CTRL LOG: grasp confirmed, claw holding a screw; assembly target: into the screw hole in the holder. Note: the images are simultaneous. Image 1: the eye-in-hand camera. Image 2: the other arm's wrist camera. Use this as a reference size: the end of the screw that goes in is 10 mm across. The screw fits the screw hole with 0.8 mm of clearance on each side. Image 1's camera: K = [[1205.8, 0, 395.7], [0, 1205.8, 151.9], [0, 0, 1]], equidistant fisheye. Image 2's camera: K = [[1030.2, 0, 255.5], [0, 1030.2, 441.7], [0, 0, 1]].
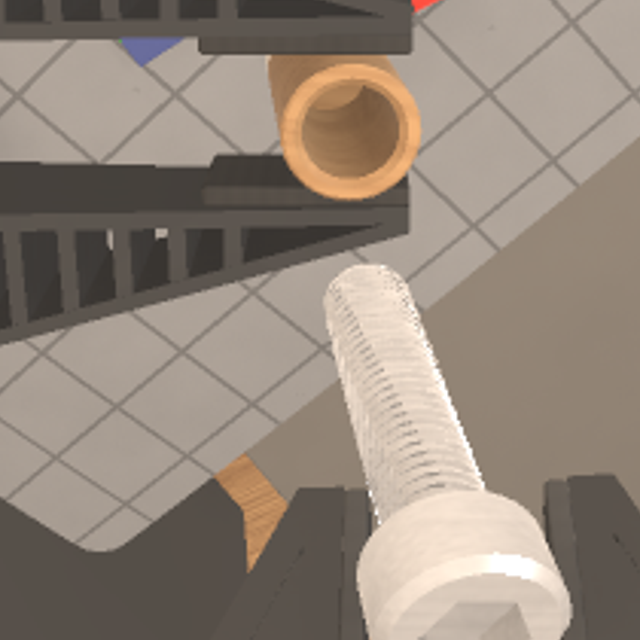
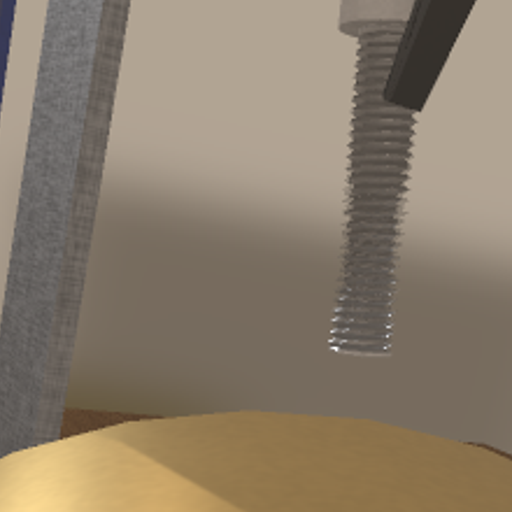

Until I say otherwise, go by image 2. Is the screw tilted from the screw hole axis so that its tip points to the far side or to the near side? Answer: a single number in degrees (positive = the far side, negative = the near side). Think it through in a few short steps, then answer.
If it were straight, the screw would be seen about 82° from end-on
It's seen about 85° from end-on
Its back end leans 85 - 82 = 3° to the far side, so its tip points to the near side
Answer: -3
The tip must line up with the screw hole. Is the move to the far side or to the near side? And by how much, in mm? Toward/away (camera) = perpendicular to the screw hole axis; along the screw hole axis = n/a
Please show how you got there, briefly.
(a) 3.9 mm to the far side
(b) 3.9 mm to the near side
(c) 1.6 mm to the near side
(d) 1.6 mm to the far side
Image 2: tip at (359, 353), screw hole at (250, 422)
Image 1: tip at (366, 300), screw hole at (351, 134)
Let g be the gap along the axis, d the offset away from image 2's camera, and s the offset to the right in image 2
s ≈ 16.4 mm
In image 2 it looks 10.6 mm out along the axis: 0.98 g + 0.2 d - 0.01 s = 10.6
In image 1 it looks -5.3 mm across the axis (right is positive): 0.91 d - 0.41 s = -5.3
Solving: g = 10.7 mm, d = 1.6 mm
Answer: c
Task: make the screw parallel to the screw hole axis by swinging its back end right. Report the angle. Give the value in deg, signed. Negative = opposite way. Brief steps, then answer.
Tip at (359, 353)
30 mm back along its center line: (380, 147)
If it were straight, that would be at (366, 146)
The difference has a component of 14.4 px right
At about 6.94 px/mm, that's 14.4 / 6.94 = 2.1 mm
Its back end leans asin(2.1 / 30) = 4° that way, so its tip points left
Answer: -4
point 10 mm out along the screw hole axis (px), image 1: (361, 160)
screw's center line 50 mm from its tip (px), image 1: (462, 598)
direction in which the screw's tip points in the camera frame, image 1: [-0.17, -0.36, 0.92]
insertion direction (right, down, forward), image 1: [-0.15, -0.30, 0.94]
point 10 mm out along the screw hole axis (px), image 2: (250, 357)
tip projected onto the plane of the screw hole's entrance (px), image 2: (357, 422)
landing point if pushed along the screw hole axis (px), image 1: (355, 264)
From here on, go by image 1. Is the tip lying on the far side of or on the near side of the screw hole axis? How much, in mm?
far side, 15.8 mm
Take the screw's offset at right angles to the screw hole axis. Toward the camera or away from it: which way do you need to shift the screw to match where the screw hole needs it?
Toward
